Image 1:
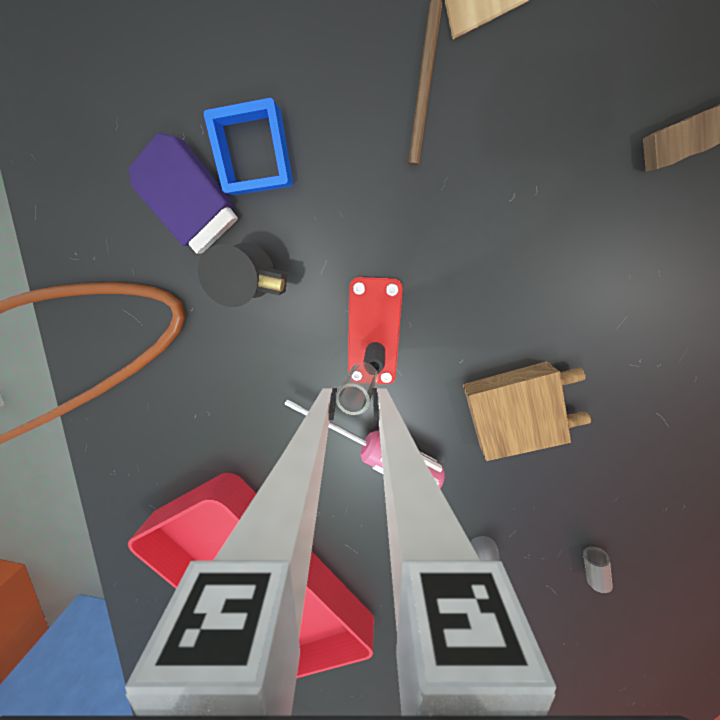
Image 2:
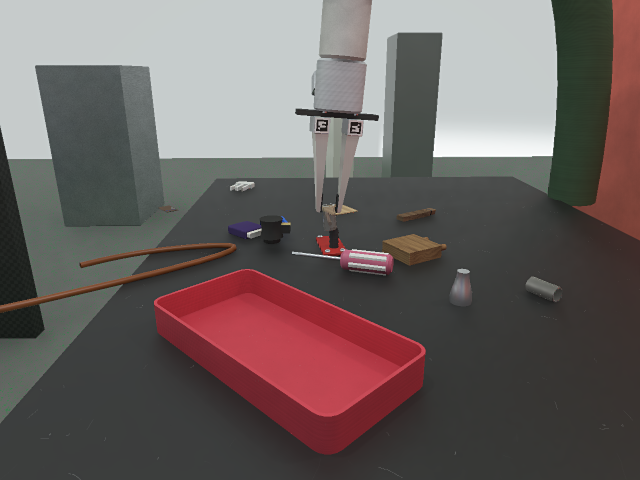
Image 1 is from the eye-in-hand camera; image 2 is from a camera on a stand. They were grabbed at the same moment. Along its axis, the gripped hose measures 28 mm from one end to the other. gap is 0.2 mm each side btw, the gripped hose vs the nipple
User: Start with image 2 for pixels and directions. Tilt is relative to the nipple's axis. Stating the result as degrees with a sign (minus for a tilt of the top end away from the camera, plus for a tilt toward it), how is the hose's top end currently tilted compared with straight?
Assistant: -2°
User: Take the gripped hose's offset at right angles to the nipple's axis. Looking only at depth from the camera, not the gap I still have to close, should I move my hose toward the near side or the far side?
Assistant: Toward the far side.
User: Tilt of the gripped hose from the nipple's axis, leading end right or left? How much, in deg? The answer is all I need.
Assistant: 6° right
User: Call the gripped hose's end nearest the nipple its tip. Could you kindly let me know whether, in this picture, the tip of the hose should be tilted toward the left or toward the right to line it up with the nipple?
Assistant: The tip should be tilted toward the left.
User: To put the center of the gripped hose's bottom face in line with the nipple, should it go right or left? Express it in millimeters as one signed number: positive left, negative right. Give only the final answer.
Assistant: -4.0
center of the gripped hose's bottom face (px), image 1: [363, 375]
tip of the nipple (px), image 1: [373, 367]
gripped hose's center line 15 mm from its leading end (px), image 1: [358, 387]
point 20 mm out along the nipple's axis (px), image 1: [371, 384]
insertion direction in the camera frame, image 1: [0.09, -0.37, 0.92]
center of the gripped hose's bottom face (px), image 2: [330, 229]
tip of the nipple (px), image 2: [333, 228]
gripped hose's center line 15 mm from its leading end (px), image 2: [329, 216]
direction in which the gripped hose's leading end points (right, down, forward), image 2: [0.10, 0.95, 0.29]
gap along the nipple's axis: 0.9 mm
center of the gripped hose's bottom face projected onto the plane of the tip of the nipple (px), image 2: [330, 229]
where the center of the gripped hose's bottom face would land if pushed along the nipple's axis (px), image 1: [363, 374]
